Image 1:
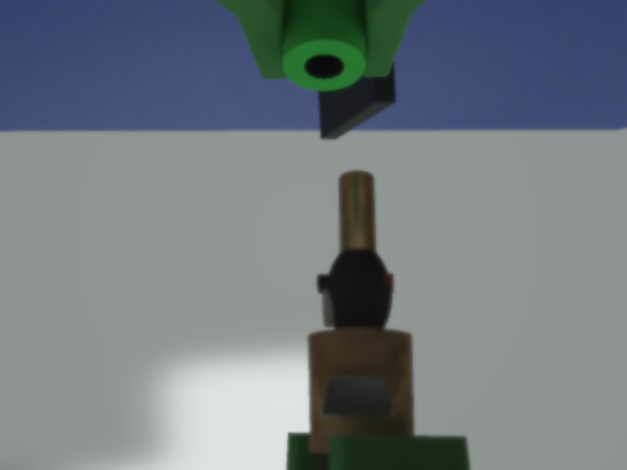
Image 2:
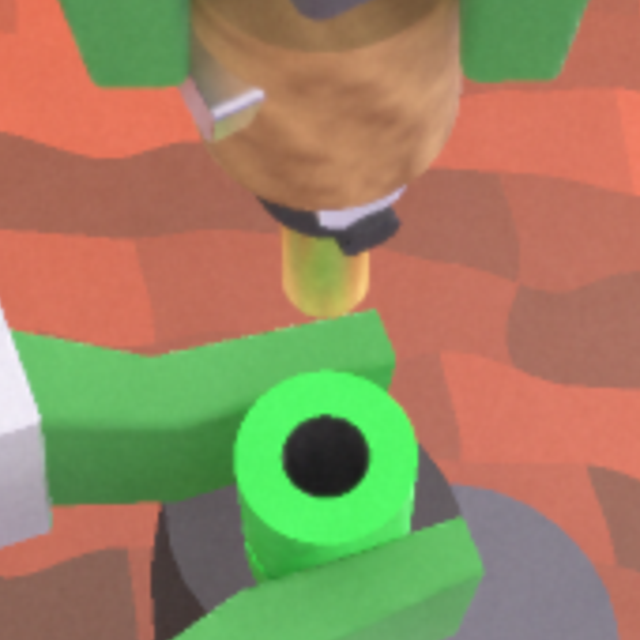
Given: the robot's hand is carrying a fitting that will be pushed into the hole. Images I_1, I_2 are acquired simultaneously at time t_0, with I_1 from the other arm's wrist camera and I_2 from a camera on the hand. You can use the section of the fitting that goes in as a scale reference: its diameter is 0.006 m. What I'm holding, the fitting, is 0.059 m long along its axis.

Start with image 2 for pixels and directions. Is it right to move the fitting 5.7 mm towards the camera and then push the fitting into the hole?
Yes. It's already straight, so go ahead.

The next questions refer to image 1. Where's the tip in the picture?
[356, 177]

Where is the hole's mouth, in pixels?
[324, 67]

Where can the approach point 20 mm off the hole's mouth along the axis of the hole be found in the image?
[324, 170]

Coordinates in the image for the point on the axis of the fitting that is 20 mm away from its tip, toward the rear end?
[358, 295]

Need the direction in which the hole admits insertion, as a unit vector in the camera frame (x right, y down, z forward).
[0.01, -0.95, 0.32]

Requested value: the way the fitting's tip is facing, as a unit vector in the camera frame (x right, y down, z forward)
[0.01, -0.95, 0.32]

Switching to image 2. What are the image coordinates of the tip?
[325, 280]

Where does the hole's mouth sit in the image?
[325, 456]

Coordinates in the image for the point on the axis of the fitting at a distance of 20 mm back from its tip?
[325, 140]

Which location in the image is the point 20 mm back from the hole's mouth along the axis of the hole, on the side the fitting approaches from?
[325, 358]

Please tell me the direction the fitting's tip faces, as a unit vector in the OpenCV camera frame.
[0.04, 0.25, 0.97]

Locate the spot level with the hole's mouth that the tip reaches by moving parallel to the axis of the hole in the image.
[326, 388]

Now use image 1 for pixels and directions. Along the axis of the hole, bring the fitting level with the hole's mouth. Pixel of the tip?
[354, 73]
